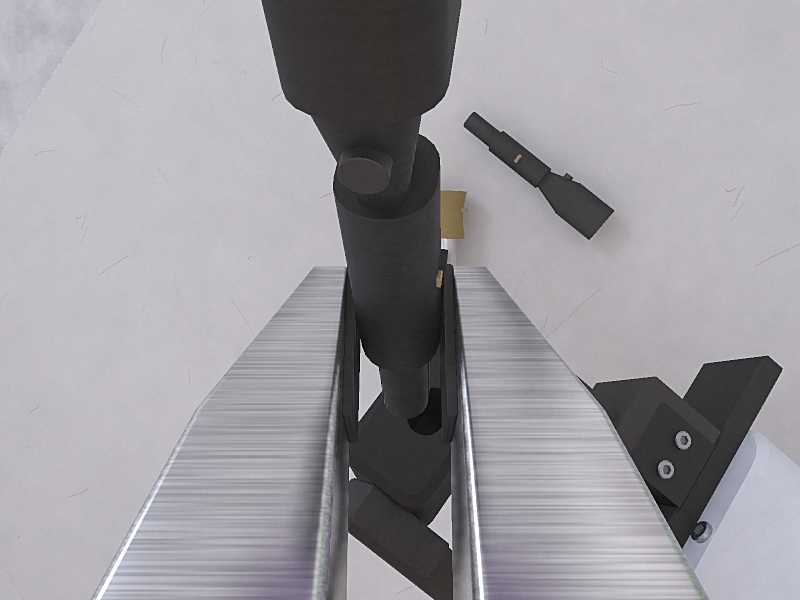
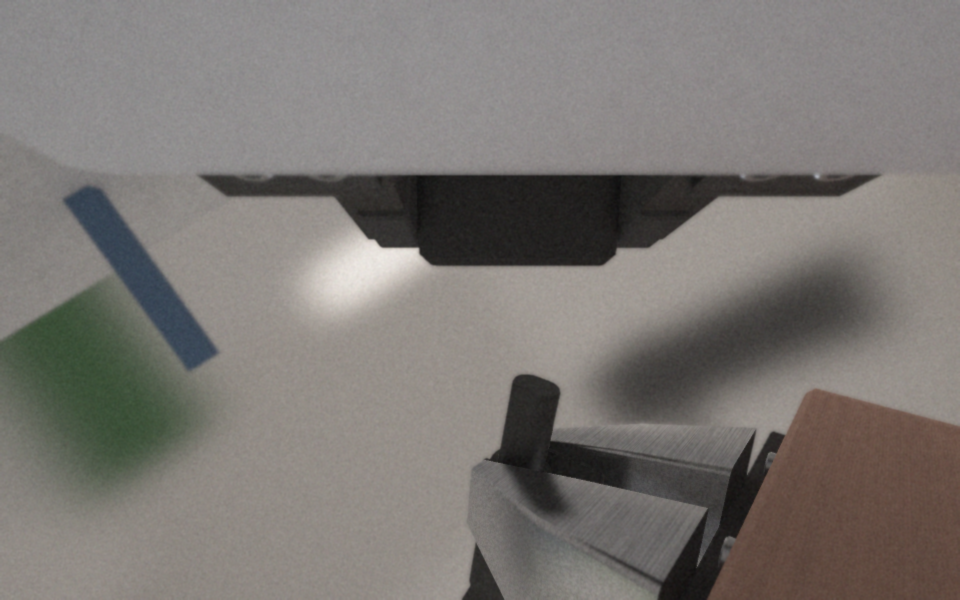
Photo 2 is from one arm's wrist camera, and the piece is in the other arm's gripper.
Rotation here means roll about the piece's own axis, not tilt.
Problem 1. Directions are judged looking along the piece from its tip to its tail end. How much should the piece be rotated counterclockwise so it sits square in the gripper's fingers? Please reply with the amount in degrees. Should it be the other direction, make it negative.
-8
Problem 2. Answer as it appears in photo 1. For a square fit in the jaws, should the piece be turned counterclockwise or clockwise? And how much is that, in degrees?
8 degrees counterclockwise
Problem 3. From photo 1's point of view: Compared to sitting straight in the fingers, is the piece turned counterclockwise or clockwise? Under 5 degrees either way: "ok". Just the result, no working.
clockwise
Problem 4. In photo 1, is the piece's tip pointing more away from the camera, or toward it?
away
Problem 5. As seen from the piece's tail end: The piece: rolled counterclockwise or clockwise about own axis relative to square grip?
clockwise
